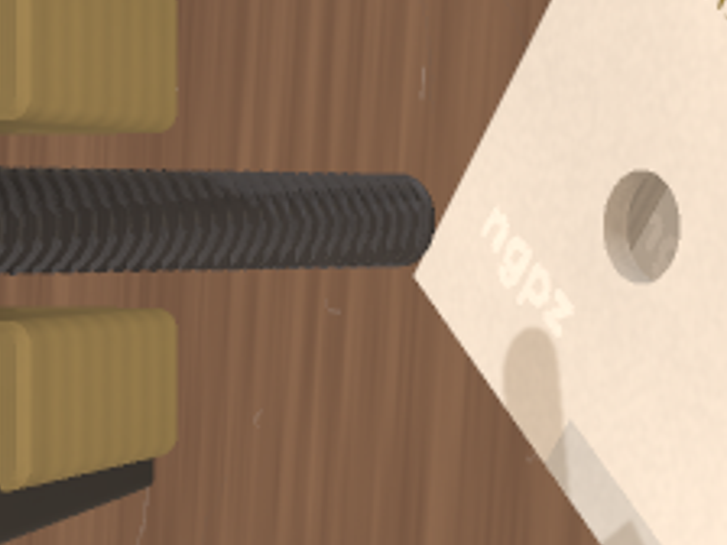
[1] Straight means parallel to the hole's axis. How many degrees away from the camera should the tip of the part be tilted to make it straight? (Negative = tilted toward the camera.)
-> -9°

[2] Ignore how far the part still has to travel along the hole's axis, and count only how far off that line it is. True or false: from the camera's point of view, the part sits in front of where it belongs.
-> False
